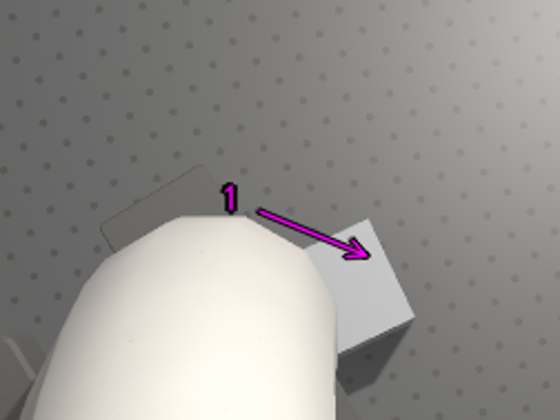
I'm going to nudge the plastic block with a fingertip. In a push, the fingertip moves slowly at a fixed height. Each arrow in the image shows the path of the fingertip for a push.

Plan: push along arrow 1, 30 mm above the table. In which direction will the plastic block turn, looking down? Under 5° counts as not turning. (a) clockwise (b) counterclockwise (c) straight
a
